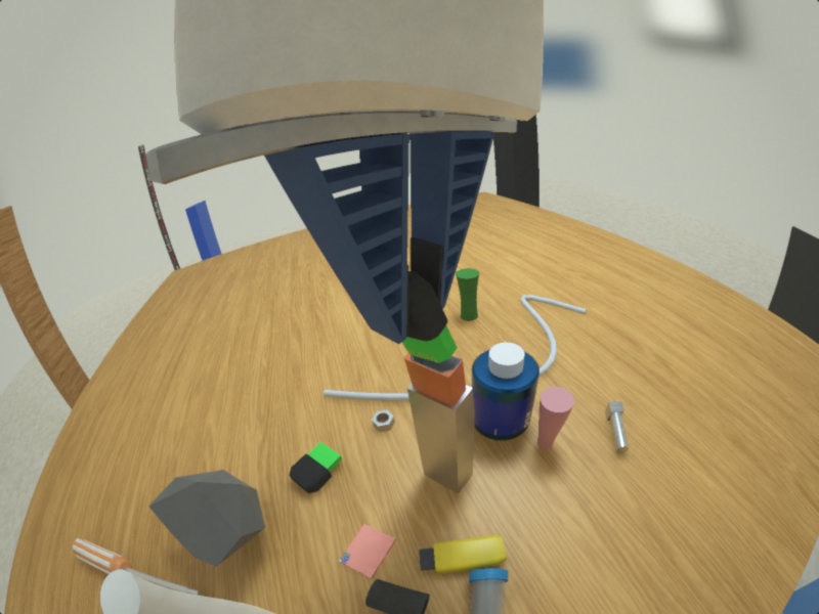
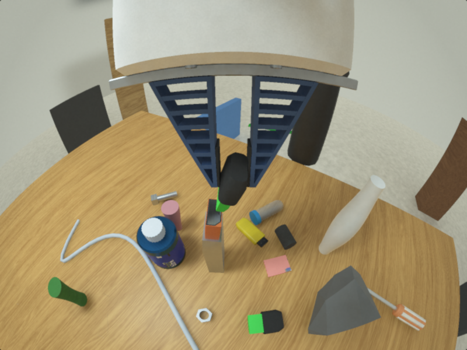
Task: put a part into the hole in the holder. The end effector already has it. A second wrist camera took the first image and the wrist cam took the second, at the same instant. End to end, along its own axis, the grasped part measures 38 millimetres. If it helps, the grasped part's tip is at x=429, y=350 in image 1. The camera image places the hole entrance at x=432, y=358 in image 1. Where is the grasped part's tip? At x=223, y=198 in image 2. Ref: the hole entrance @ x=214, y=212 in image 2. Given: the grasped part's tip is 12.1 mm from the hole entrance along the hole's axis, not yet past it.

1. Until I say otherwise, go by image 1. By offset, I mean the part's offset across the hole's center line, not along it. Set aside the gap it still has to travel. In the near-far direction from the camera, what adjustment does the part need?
Move it farther from the camera.
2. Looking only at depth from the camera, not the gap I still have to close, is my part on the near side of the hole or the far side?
It's on the near side.
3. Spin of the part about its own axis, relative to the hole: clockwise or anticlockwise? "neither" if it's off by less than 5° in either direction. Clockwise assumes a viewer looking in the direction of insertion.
neither
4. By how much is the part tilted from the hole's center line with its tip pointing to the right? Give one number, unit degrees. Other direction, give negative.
13
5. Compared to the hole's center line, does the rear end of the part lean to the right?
no
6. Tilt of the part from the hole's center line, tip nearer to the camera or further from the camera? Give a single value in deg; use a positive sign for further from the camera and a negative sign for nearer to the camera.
0
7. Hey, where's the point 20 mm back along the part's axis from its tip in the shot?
x=410, y=316
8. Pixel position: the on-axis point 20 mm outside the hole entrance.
x=425, y=325
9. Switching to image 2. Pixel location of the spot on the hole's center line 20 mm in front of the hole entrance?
x=216, y=195
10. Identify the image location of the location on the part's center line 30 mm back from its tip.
x=235, y=174
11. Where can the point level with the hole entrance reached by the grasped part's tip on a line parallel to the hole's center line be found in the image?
x=221, y=207
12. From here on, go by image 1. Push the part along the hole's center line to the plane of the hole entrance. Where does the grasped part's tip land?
x=434, y=370
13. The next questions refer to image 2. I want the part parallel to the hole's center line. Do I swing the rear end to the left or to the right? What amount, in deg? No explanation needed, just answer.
left, 9°
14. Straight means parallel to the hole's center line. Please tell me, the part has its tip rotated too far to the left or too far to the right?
Too far to the left.
